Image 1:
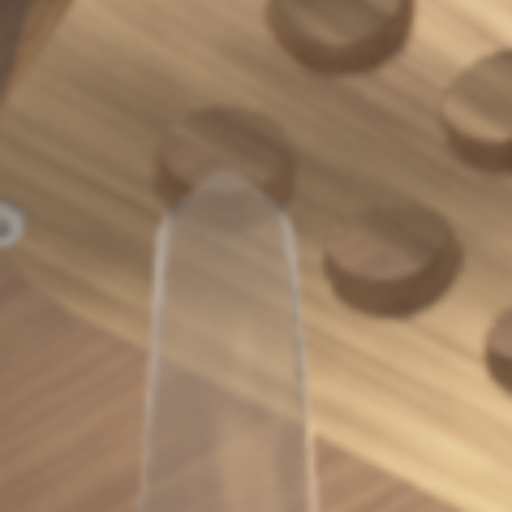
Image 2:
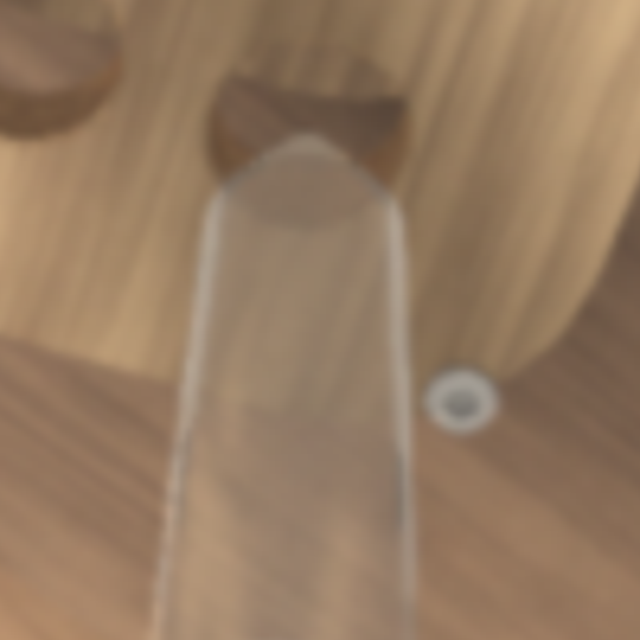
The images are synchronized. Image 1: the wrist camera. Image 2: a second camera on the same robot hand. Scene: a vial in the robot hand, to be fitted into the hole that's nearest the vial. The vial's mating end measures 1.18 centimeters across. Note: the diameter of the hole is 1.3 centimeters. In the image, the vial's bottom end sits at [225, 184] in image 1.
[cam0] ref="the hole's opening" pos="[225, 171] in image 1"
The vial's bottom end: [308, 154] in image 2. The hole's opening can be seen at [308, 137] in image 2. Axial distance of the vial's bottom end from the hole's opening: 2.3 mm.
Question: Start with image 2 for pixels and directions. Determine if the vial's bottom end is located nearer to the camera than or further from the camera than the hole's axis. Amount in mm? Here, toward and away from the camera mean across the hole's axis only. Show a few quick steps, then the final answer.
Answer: Image 2: tip at [308, 154], hole at [308, 137]
Image 1: tip at [225, 184], hole at [225, 171]
Let g be the gap along the axis, d the offset away from image 2's camera, and s the offset to the right in image 2
s ≈ 0.0 mm
In image 2 it looks 1.1 mm out along the axis: 0.47 g + 0.88 d = 1.1
In image 1 it looks 1.1 mm out along the axis: 0.49 g - 0.27 d + 0.83 s = 1.1
Solving: g = 2.3 mm, d = 0.0 mm
=> 0.0 mm

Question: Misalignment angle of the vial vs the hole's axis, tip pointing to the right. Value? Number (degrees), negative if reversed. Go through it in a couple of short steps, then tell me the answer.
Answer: Tip at [308, 154]
30 mm back along its center line: [293, 438]
If it were straight, that would be at [293, 437]
The difference has a component of 0.2 px to the right
At about 19.7 px/mm, that's 0.2 / 19.7 = 0.0 mm
Its back end leans asin(0.0 / 30) = 0° that way
=> 0
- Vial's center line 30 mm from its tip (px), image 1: [227, 386]
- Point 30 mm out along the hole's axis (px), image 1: [227, 367]
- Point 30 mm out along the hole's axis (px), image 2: [294, 411]
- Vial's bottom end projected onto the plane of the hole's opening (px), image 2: [309, 137]
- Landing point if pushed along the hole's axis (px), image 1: [225, 171]
